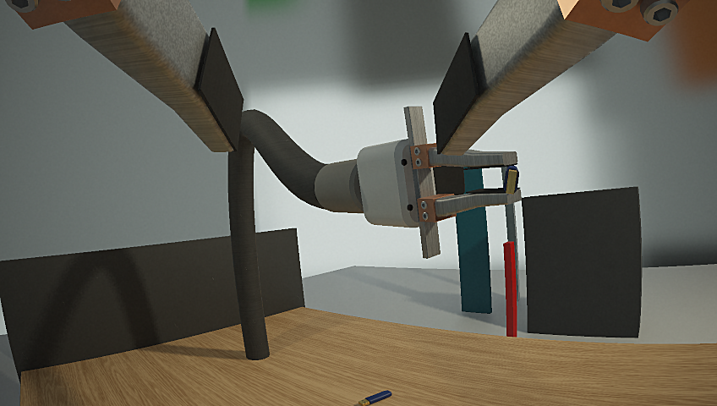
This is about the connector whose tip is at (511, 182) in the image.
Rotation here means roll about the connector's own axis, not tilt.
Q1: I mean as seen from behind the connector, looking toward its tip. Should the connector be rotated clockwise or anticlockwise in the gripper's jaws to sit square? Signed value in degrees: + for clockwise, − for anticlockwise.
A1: 14
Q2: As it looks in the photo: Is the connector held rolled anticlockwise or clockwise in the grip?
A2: Clockwise
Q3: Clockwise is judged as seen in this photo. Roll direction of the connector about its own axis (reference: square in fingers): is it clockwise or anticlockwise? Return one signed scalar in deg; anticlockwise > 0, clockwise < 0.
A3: -14
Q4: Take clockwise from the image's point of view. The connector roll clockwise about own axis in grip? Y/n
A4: Yes
